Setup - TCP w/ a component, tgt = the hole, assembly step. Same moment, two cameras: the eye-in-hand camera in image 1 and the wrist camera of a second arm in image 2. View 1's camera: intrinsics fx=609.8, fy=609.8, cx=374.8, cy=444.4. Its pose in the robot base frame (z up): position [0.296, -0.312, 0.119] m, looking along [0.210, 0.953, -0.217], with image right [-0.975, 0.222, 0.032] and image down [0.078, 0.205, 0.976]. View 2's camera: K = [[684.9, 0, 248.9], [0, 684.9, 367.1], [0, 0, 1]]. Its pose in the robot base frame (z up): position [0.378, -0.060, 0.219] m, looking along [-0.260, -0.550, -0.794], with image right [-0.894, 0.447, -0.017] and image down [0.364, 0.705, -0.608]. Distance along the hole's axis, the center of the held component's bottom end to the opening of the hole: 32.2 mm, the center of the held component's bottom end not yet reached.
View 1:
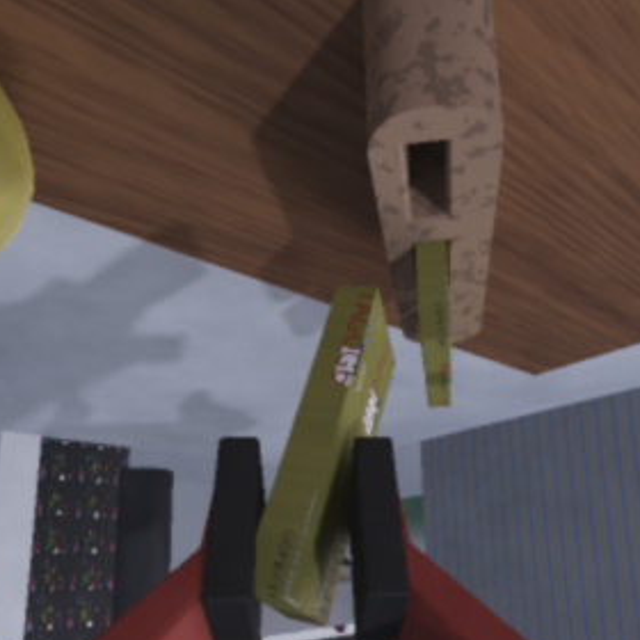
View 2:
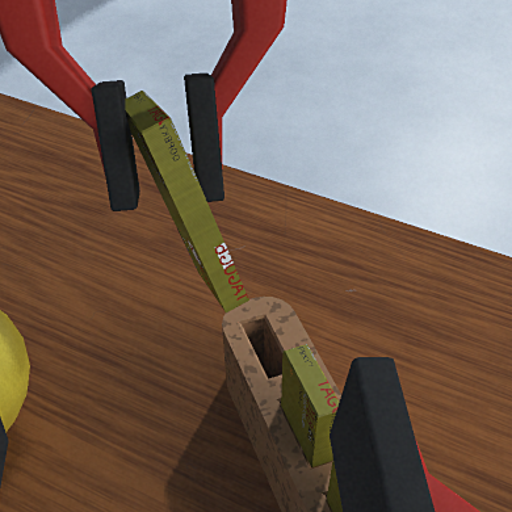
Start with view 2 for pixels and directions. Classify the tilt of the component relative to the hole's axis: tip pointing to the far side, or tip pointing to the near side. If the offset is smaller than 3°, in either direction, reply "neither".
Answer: near side

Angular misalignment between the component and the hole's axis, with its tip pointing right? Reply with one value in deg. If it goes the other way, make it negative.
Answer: 17

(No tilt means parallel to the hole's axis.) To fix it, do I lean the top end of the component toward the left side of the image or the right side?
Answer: Right side

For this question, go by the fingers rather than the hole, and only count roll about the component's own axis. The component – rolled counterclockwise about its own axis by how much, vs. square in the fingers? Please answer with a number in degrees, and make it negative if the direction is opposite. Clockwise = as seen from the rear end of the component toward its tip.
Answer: 16

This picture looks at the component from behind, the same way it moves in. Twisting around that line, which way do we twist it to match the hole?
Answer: Clockwise.

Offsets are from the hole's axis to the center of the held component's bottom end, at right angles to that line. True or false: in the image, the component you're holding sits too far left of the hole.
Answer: True

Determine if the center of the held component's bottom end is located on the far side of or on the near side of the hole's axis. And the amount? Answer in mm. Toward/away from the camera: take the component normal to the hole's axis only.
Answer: near side, 2.6 mm

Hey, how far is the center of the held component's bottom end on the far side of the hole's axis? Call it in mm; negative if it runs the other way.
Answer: -2.6
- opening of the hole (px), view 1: [427, 185]
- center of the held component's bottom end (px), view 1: [369, 324]
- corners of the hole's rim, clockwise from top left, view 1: [403, 146], [447, 142], [447, 217], [411, 221]
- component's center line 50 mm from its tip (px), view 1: [302, 557]
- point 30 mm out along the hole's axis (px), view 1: [434, 313]
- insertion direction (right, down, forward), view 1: [-0.03, -0.98, 0.22]
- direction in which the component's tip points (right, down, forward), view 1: [0.23, -0.89, 0.39]
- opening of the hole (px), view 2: [266, 345]
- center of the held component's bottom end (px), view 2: [223, 287]
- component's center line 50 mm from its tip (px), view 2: [157, 142]
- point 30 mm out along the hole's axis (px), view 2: [266, 284]
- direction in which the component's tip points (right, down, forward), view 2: [0.32, 0.67, 0.67]
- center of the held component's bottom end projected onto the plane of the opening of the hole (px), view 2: [227, 352]
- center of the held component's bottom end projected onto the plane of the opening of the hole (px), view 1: [365, 186]
